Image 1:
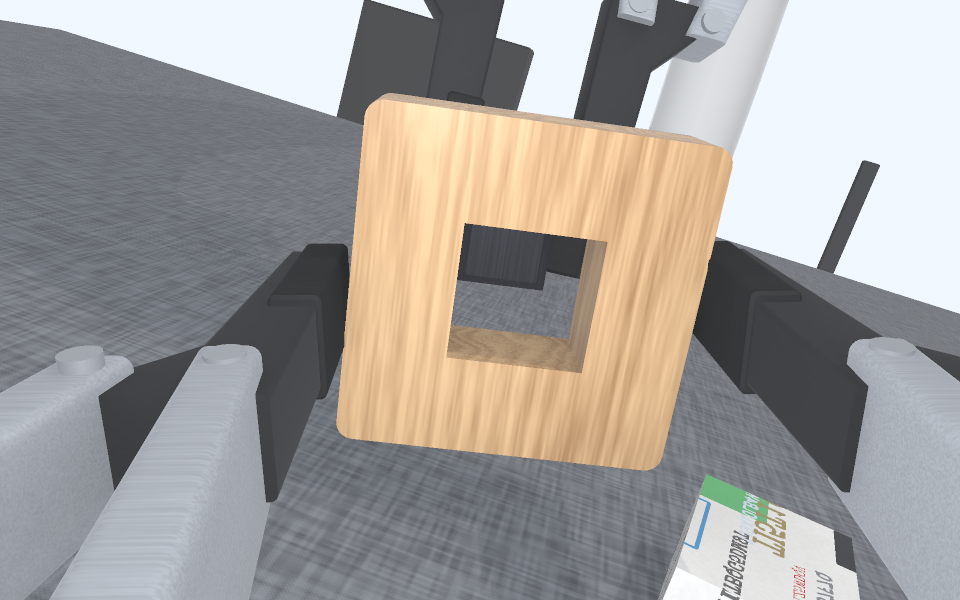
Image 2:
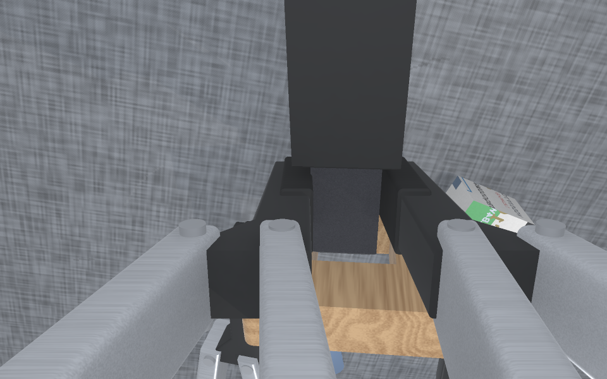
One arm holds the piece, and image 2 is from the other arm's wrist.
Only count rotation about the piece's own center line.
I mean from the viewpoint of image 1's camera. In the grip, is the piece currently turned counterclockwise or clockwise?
clockwise
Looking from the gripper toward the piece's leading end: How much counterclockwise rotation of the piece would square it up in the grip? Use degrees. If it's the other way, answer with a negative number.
8
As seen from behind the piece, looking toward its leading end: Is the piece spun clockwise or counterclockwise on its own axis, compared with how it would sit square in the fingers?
clockwise
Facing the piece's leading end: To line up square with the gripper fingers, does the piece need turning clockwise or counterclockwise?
clockwise
